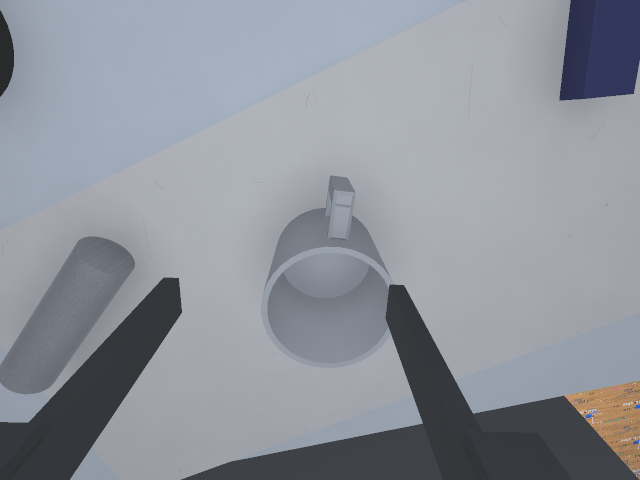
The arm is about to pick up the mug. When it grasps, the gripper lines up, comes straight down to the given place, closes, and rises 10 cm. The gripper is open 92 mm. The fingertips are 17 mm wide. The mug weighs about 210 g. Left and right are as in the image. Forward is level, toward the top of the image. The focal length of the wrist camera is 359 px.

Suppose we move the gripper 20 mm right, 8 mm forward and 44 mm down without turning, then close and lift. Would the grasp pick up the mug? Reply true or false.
false

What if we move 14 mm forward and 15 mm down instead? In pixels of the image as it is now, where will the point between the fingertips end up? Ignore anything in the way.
[286, 257]

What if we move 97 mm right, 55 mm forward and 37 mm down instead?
[480, 162]

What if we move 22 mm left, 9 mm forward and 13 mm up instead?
[227, 294]

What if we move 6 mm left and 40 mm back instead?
[275, 371]

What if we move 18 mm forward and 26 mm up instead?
[277, 287]

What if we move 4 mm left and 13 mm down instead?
[278, 285]

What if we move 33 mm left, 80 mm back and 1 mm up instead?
[225, 437]

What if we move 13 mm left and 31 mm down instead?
[263, 270]
